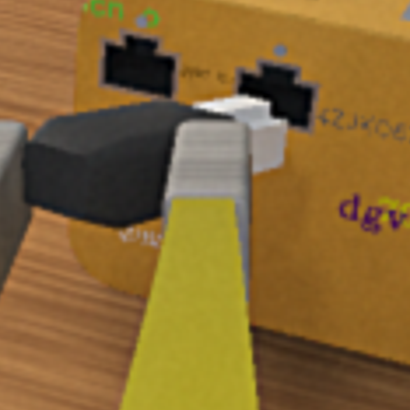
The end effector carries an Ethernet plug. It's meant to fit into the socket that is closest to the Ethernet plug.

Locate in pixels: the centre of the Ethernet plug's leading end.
(252, 135)

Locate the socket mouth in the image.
(274, 100)

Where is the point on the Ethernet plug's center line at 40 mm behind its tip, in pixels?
(77, 174)

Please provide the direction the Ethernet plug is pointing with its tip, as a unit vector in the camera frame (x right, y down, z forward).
[0.53, -0.13, 0.84]

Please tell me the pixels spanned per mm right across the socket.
6.0

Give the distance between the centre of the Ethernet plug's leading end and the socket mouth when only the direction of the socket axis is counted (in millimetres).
16.8 mm

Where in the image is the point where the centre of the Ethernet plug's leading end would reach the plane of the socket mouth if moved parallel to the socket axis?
(283, 94)

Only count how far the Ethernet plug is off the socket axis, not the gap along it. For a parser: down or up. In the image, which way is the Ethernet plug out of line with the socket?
up

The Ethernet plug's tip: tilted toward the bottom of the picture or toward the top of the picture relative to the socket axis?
Down

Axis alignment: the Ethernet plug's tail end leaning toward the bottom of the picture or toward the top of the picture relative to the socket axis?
Up

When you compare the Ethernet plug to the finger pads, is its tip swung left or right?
Right

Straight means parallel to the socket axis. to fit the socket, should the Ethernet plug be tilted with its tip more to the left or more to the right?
left

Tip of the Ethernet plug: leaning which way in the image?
Right

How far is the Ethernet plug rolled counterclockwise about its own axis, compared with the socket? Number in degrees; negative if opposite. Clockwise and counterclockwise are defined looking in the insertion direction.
5
